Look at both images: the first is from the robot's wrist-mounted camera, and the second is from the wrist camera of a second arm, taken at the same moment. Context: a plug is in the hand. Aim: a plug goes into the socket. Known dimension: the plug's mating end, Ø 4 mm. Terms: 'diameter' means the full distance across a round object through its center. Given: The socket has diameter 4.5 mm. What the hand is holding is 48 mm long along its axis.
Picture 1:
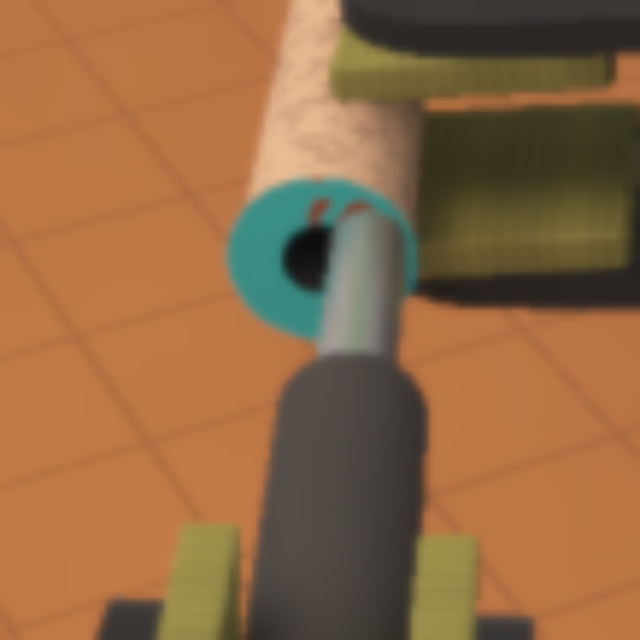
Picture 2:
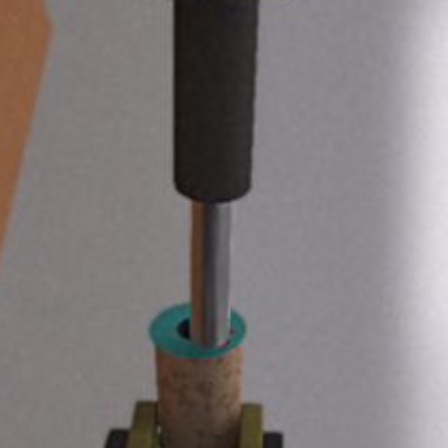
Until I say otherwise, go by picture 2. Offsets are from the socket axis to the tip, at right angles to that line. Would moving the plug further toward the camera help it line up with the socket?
No
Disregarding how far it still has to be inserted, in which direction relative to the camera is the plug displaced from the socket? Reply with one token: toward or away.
toward
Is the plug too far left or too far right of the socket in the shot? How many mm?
Right, 1.2 mm
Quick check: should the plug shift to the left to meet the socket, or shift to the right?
It should shift to the left.
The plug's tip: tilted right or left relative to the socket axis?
Left
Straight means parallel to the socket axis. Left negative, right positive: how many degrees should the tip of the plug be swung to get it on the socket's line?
2°
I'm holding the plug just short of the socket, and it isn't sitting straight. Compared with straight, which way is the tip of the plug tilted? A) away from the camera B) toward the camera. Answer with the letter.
A
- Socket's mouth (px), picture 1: (322, 259)
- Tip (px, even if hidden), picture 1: (370, 238)
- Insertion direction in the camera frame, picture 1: [0.00, -0.46, 0.89]
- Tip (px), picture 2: (209, 340)
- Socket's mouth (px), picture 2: (197, 328)
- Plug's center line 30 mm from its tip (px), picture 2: (215, 60)
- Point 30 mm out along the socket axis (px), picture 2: (191, 52)
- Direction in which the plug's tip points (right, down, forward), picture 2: [-0.06, 0.83, 0.55]
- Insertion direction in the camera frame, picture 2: [-0.03, 0.85, 0.53]
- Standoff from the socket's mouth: 0.6 mm
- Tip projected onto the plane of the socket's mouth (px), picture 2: (209, 344)
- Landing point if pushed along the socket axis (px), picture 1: (370, 233)
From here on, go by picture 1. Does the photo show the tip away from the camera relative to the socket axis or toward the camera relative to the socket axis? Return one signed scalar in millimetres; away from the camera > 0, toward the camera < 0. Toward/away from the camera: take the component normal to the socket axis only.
-2.0
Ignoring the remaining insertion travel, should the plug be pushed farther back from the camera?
Yes.
